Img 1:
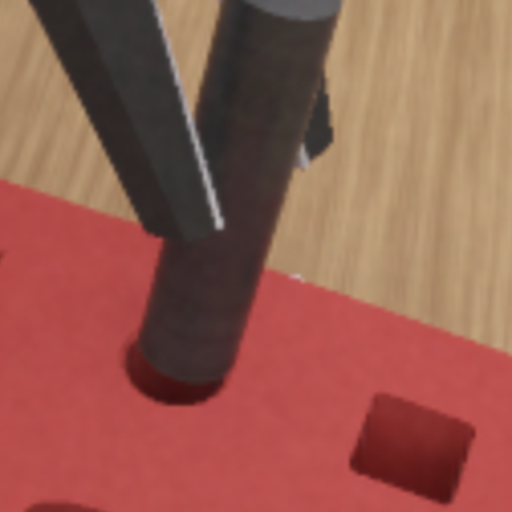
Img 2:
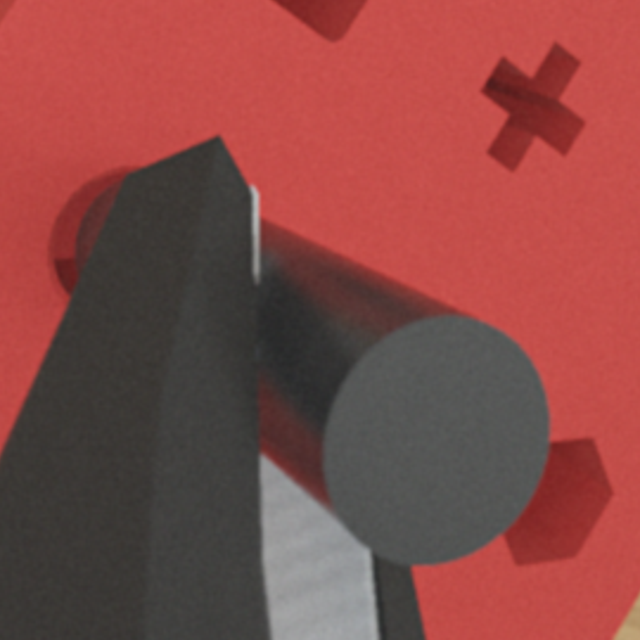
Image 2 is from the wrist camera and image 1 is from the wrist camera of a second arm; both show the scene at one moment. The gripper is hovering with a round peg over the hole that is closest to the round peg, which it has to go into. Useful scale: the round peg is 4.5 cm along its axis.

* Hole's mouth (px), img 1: (176,362)
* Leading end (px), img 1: (187,346)
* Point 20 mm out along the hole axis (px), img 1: (197,231)
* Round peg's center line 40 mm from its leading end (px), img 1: (274,29)
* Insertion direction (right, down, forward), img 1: [-0.01, 0.57, 0.82]
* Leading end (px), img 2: (148,247)
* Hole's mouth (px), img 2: (128,246)
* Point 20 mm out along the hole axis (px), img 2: (242,342)
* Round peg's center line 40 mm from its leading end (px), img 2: (392,409)
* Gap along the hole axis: 3.0 mm
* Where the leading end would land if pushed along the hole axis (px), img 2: (134,235)
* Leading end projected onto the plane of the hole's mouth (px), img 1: (184,364)

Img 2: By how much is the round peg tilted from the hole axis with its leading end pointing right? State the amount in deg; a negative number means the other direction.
5

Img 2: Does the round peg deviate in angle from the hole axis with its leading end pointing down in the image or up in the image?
Down

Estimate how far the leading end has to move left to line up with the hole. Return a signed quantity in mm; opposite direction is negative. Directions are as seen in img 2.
0.5

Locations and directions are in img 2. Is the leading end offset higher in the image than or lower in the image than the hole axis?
Higher

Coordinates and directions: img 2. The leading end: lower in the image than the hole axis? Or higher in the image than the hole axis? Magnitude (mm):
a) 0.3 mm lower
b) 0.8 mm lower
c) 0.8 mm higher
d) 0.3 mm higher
c
